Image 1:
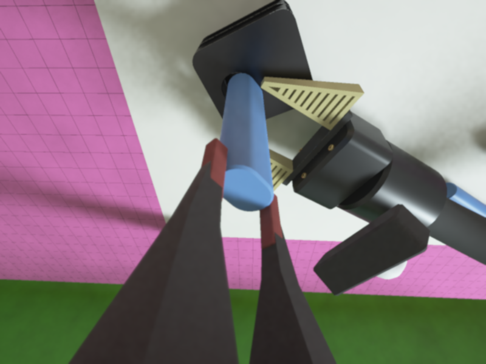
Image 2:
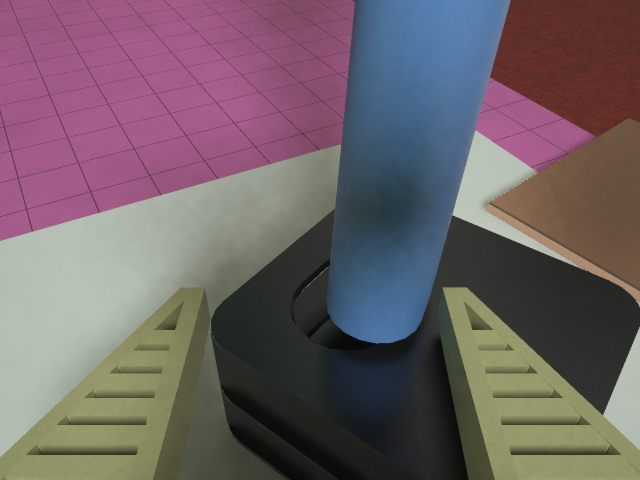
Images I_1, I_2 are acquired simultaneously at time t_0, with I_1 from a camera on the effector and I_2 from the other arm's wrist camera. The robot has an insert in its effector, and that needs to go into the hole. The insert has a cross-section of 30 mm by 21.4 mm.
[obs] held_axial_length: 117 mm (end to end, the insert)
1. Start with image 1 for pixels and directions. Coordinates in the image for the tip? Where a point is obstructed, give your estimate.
[245, 91]
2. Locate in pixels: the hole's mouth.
[239, 93]
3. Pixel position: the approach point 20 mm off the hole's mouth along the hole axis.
[238, 105]
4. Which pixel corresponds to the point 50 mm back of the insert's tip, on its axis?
[245, 121]
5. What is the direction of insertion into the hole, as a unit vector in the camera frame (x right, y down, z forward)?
[0.05, -0.68, 0.73]
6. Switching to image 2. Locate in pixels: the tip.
[379, 295]
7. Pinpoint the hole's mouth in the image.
[356, 295]
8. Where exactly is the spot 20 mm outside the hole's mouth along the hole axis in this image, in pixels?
[361, 229]
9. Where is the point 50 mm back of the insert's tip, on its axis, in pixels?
[417, 92]
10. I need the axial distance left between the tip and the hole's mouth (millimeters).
3 mm
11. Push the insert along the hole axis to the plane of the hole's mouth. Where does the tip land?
[379, 303]
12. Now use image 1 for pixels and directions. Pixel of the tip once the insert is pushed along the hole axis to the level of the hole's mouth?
[245, 89]
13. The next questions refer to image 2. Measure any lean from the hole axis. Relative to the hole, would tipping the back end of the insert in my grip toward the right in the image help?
No
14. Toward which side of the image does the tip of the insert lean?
Left
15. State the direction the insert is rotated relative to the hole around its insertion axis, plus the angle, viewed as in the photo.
counterclockwise, 15°
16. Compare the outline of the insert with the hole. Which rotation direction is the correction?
Clockwise
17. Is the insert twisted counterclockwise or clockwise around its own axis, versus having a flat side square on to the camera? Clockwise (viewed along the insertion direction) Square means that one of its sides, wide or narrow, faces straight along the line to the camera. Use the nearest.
Clockwise
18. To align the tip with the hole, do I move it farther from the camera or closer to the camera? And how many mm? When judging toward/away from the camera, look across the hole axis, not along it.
Farther, 2 mm
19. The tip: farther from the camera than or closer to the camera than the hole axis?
Closer
